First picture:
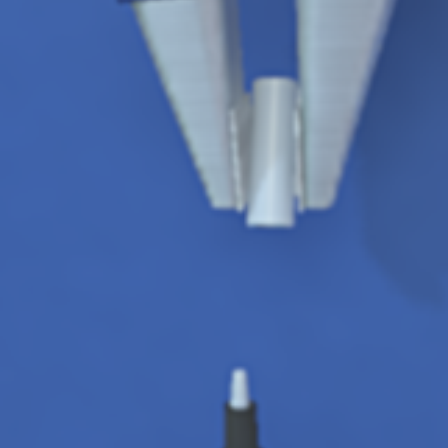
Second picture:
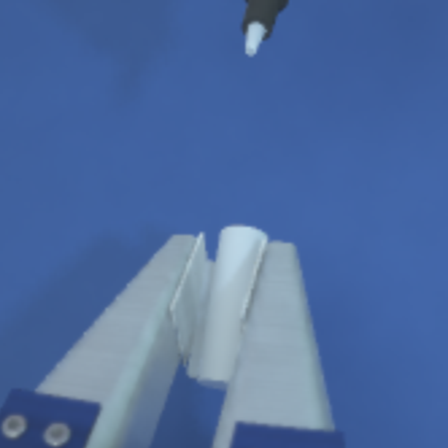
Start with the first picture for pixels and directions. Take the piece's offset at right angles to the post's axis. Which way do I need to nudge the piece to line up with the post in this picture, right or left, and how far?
Left, 6.8 mm
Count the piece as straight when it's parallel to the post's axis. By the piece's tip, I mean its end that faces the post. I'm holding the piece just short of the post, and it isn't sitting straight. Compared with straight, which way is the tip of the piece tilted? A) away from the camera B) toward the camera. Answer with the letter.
B
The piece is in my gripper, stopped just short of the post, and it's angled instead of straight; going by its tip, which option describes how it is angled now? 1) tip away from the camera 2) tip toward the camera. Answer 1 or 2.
2
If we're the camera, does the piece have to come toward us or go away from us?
toward us
